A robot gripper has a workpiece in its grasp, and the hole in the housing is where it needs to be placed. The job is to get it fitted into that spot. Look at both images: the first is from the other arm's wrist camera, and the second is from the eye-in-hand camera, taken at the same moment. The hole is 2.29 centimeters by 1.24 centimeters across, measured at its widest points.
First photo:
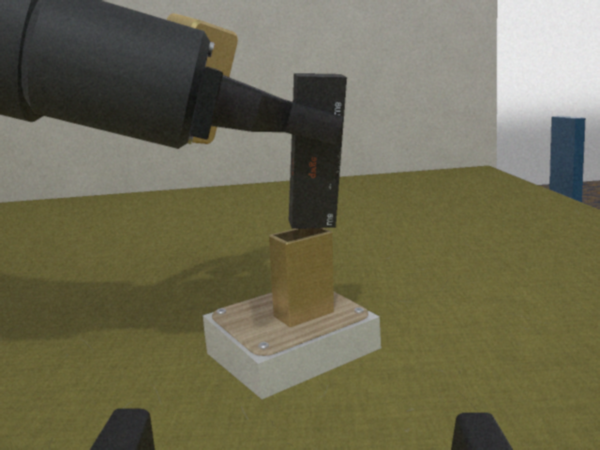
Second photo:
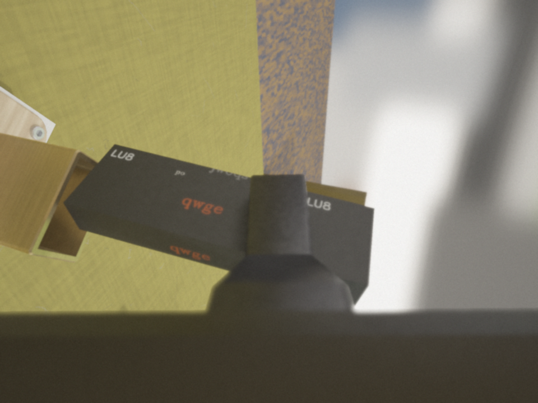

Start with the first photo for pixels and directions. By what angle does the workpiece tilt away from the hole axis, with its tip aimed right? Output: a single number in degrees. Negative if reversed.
-5
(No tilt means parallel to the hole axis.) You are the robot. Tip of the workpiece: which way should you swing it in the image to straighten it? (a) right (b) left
a
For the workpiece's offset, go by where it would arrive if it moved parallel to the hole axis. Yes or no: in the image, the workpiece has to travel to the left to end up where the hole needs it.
Yes
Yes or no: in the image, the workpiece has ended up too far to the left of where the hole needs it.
No
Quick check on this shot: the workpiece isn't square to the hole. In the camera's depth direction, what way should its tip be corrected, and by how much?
Toward the camera, 6°
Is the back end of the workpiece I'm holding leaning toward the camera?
Yes.
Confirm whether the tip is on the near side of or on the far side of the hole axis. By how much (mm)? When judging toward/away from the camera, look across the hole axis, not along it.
4.3 mm to the far side
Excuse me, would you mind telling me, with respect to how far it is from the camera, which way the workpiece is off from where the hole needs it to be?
Too far from the camera
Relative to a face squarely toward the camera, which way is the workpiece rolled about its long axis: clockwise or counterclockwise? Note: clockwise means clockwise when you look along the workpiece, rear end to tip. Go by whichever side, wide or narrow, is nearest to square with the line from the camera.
Counterclockwise
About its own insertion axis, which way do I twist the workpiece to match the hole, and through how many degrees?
Counterclockwise, through 25 degrees.
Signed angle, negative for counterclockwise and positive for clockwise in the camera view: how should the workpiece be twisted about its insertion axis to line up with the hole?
-25°
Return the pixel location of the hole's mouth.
x=300, y=233
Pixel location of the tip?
x=311, y=223
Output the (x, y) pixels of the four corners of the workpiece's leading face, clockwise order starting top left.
x=288, y=220, x=331, y=219, x=335, y=227, x=291, y=228
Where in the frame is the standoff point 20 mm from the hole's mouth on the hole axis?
x=299, y=191
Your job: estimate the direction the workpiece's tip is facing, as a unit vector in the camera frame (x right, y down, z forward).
[-0.04, 0.92, 0.39]
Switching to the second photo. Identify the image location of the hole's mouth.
x=77, y=208
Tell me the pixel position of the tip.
x=97, y=185
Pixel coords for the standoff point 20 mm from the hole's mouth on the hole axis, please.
x=147, y=227
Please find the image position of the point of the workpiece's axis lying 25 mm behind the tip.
x=191, y=209
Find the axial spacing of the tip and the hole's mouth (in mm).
3.0
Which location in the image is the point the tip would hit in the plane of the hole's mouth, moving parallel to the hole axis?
x=87, y=182
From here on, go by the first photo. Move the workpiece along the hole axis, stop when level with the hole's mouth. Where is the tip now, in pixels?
x=312, y=230
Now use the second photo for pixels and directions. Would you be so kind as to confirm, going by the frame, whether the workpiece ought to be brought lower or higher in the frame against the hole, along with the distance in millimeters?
Lower, 6.9 mm
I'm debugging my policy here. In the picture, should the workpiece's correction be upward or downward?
Downward
